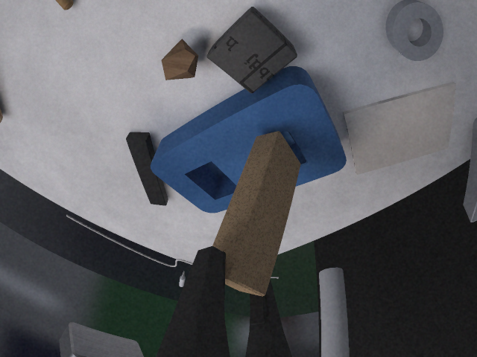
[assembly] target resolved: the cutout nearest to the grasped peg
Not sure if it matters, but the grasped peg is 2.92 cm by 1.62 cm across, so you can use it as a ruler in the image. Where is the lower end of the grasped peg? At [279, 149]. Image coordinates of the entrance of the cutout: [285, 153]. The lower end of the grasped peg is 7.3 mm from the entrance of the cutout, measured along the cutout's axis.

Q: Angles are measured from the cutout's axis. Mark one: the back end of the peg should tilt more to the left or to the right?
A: right

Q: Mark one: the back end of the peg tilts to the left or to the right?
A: left

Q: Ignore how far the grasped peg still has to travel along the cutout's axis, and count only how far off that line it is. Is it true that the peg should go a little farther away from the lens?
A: Yes

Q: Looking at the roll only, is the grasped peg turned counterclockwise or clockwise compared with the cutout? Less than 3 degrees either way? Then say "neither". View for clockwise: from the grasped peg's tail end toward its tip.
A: neither

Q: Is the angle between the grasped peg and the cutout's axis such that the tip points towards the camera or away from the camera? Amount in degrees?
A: Towards, 5 degrees

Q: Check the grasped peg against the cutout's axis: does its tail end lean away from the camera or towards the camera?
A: Away

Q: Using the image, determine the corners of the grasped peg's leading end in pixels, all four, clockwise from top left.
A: [258, 136], [279, 131], [299, 162], [279, 165]

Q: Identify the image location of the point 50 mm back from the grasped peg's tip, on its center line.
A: [255, 225]

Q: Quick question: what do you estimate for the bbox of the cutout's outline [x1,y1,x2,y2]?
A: [261, 130, 307, 171]

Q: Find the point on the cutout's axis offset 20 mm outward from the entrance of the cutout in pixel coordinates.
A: [287, 176]

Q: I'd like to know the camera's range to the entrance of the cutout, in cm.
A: 15.6 cm

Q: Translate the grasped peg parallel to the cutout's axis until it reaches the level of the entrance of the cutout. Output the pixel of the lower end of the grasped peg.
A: [279, 142]

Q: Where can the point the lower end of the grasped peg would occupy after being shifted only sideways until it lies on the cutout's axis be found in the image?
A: [286, 161]
